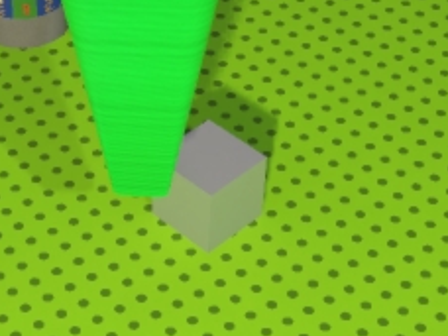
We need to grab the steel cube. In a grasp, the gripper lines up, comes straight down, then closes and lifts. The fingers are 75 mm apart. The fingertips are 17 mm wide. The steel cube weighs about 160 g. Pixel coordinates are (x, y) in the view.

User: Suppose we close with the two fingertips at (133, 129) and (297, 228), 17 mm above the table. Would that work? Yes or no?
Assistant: Yes
